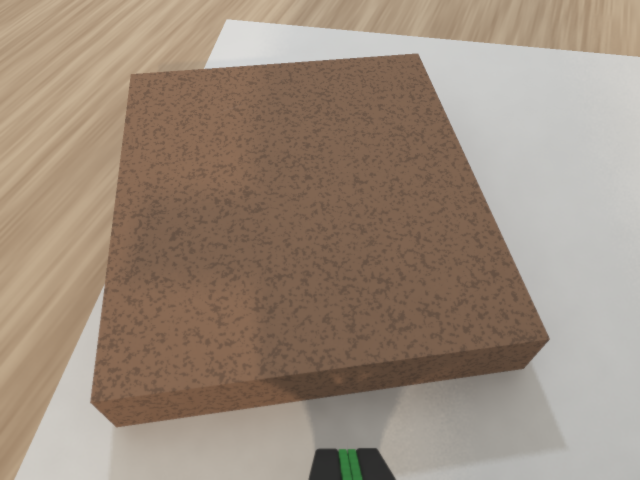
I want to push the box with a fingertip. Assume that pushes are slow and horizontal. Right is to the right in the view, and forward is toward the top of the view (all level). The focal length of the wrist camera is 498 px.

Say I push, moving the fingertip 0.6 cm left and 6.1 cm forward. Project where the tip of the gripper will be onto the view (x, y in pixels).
[322, 276]

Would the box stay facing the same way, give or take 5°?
Yes.

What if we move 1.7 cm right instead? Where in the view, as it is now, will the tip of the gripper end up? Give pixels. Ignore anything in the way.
[412, 475]

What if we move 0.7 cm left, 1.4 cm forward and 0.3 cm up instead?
[320, 414]

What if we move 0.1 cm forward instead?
[346, 472]
